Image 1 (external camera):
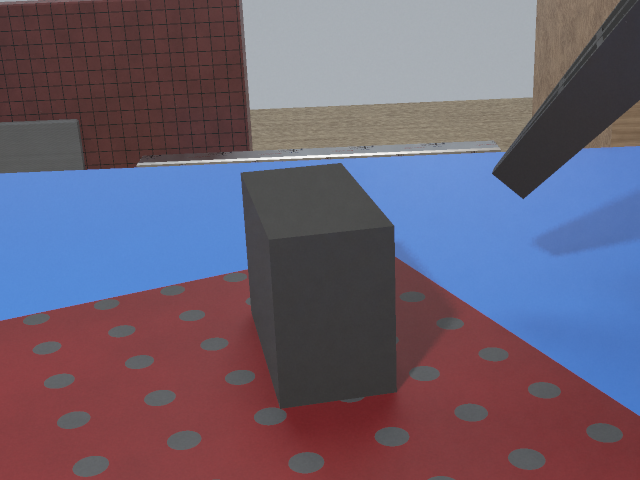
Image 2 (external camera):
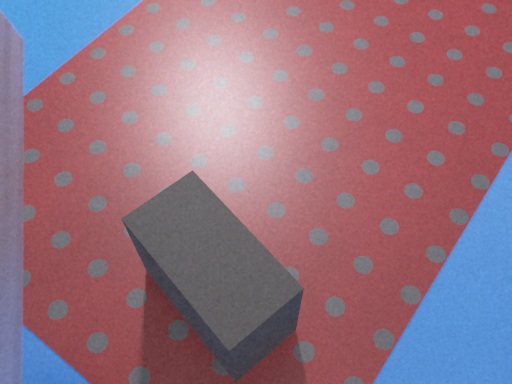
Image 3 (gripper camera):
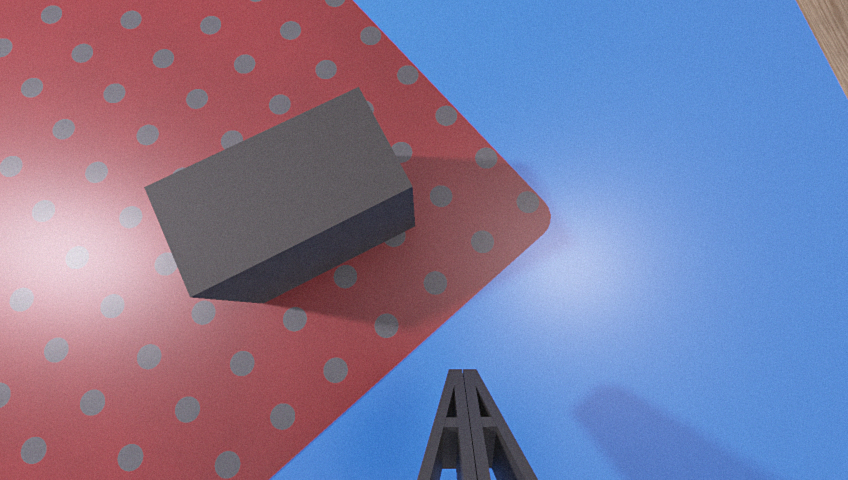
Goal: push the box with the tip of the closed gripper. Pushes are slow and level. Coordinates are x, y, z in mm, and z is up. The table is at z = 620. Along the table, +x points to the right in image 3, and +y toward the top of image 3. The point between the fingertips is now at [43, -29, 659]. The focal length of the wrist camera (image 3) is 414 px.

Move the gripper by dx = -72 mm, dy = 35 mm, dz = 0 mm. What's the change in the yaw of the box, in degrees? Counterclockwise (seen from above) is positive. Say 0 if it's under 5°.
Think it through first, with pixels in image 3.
The push goes from [461, 387] to [190, 249].
In image 3, it goes mostly left.
The center of mass is at [304, 210]. Projected to the push's height, it's at [288, 196].
The push's line passes below the center of mass.
Pushing left, below the center of mass, turns it clockwise.
Answer: -26
